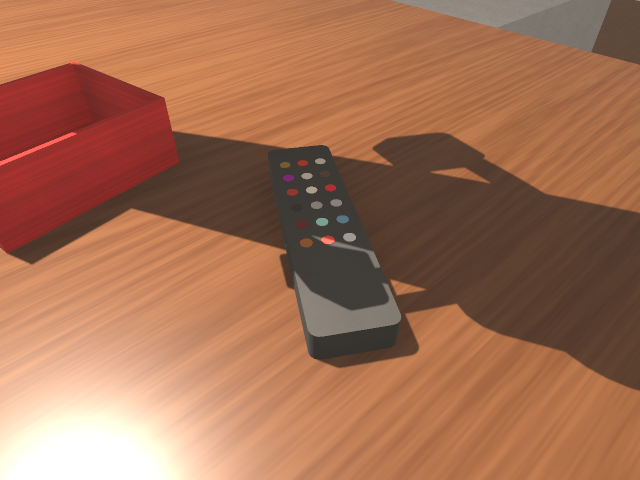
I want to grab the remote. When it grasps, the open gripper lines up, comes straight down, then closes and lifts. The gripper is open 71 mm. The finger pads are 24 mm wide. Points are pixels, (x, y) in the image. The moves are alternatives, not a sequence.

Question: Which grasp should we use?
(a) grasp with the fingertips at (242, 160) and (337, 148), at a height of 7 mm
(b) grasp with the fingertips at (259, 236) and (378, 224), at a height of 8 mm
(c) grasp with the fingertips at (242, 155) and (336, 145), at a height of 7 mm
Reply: (b)
